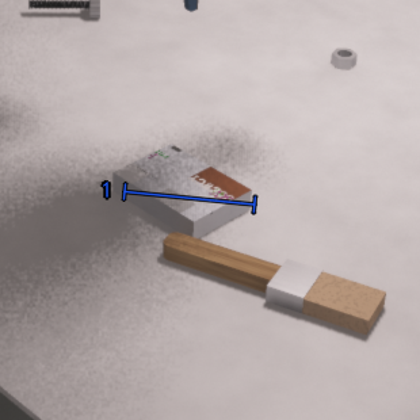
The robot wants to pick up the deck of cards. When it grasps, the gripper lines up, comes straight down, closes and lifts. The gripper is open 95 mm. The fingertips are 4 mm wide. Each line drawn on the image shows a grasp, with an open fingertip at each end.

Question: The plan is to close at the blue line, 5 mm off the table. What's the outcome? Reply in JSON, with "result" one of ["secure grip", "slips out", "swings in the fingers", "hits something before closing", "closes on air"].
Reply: {"result": "hits something before closing"}
